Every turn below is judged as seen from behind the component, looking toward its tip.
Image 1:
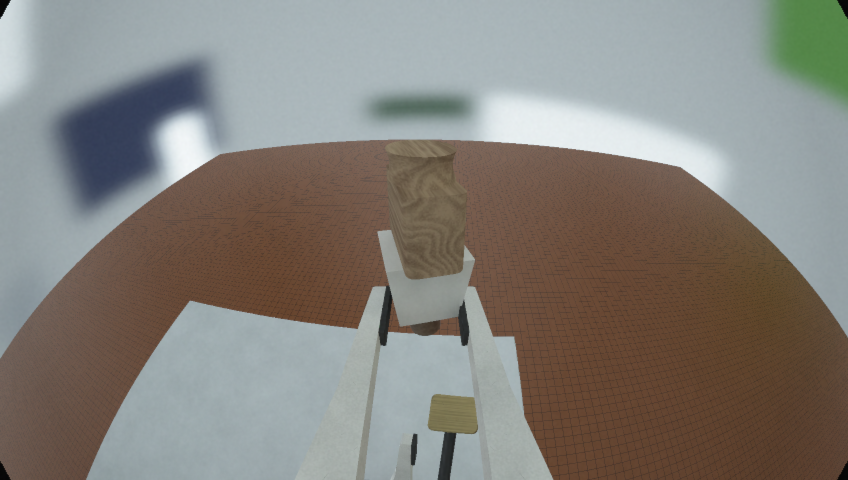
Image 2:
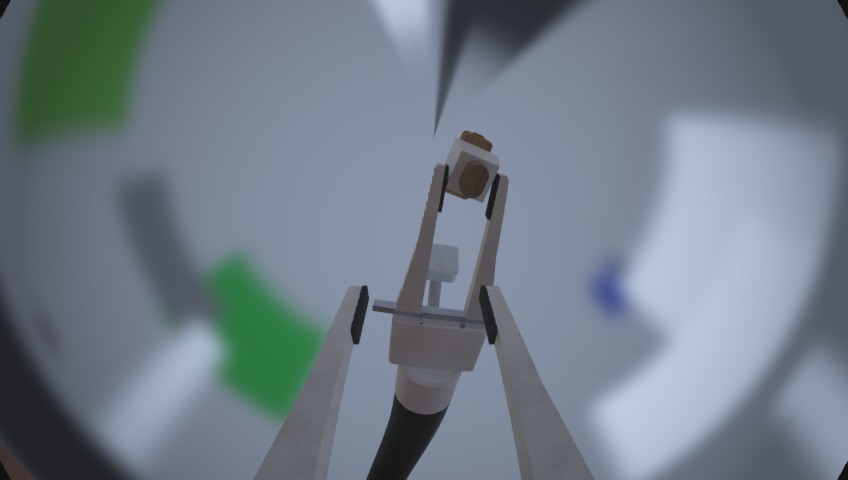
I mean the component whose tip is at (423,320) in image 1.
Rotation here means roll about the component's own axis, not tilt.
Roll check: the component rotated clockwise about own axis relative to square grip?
No
